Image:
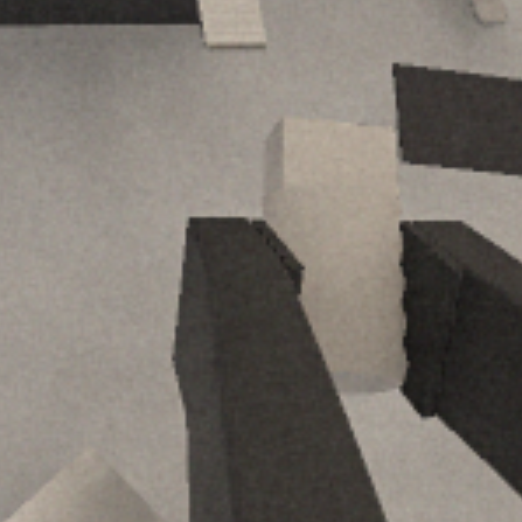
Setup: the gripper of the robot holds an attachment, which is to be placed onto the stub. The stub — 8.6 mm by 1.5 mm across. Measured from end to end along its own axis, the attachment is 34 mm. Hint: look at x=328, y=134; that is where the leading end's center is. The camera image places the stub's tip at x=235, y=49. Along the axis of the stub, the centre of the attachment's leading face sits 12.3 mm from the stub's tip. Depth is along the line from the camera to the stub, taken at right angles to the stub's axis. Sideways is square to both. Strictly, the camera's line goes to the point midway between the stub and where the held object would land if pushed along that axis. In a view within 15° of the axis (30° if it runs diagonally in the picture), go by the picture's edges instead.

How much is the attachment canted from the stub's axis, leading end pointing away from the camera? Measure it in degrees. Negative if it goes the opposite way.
-4
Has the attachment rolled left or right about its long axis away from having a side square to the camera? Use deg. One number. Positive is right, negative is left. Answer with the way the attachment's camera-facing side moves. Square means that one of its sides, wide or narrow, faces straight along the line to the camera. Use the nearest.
19
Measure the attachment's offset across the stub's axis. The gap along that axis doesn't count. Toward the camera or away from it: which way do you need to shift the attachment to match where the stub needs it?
Toward
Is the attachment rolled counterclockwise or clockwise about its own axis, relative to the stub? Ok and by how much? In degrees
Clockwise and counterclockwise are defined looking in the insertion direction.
2° clockwise
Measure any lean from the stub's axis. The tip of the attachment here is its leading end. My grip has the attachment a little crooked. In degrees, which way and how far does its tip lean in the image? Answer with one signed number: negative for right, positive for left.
-7°
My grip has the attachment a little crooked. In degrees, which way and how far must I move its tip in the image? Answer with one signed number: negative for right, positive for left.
7°
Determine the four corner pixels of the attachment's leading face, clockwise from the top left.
x=281, y=115, x=396, y=127, x=372, y=153, x=262, y=142
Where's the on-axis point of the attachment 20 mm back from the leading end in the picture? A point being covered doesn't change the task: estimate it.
x=334, y=277
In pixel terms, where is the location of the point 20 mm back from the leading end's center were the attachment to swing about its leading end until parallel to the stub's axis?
x=351, y=271
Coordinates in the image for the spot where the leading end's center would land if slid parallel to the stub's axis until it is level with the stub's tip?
x=313, y=57
